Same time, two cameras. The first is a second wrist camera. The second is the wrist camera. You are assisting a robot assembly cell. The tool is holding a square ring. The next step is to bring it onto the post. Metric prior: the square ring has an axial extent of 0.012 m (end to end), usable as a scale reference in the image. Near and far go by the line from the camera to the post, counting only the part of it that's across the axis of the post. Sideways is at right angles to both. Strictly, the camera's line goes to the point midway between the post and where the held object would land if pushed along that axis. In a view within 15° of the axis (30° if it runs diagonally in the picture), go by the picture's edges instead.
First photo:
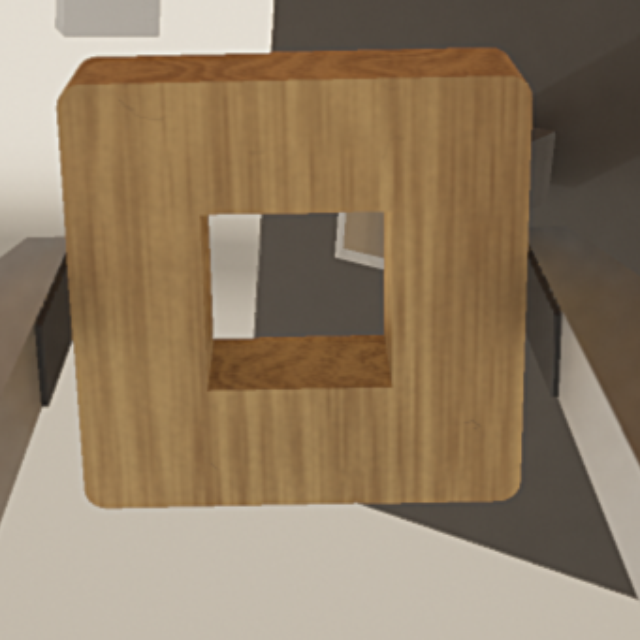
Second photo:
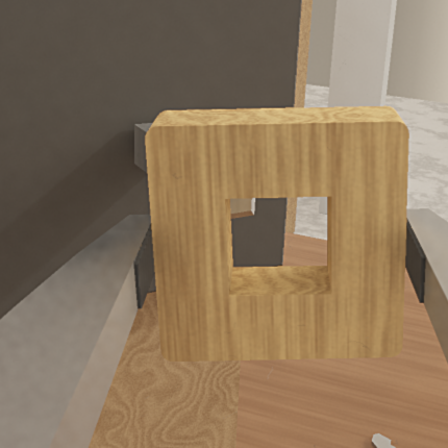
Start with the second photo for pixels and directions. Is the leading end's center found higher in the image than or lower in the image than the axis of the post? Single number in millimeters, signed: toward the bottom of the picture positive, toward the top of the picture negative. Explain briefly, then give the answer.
Leading end at (279, 222), post at (239, 199)
Gap along the axis ≈ 12.4 mm
Pushed straight on, it lands at (243, 198)
Its miss has a component of 2.4 px toward the top of the picture
Scale that way ≈ 5.51 px/mm
Offset = 2.4 / 5.51 = 0.4 mm
Answer: -0.4
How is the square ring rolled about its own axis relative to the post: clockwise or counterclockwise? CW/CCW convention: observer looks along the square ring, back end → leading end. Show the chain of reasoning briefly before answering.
Across its leading end, its midline runs from (163, 224) to (394, 219)
Matched to the post, that would run from (163, 216) to (394, 227)
So it's rolled about 4° counterclockwise
Answer: counterclockwise
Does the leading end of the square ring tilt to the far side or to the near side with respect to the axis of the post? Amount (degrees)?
28° to the far side
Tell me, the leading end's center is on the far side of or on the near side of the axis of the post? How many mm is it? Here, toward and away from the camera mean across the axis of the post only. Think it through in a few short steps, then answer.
The second photo: leading end at (279, 222), post at (239, 199)
The first photo: leading end at (297, 256), post at (367, 229)
Let g be the gap along the axis, d the offset away from the second photo's camera, and s the offset downward in the second photo
s ≈ -0.4 mm
In the second photo it looks 7.7 mm out along the axis: 0.58 g + 0.81 d = 7.7
In the first photo it looks -0.4 mm across the axis (down is positive): -0.94 d - 0.35 s = -0.4
Solving: g = 12.5 mm, d = 0.6 mm
Answer: 0.6 mm to the far side
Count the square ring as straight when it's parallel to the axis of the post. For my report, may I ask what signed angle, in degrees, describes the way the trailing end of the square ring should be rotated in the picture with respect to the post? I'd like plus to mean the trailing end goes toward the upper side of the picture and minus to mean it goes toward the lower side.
+16°
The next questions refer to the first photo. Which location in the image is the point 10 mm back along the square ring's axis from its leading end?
(298, 295)
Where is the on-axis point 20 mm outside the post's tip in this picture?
(260, 278)
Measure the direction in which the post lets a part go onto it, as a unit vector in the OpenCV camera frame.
[0.52, -0.20, 0.83]
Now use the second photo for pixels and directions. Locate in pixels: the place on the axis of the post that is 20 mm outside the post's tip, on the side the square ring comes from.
(300, 238)
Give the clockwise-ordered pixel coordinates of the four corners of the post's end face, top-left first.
(227, 187), (252, 183), (251, 210), (226, 214)
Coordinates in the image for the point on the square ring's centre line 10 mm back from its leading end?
(279, 243)
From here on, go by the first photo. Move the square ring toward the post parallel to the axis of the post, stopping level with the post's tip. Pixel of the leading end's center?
(360, 227)
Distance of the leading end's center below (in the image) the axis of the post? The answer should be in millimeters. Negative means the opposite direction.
-0.4
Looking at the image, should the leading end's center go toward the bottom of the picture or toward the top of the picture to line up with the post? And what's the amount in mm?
0.4 mm down
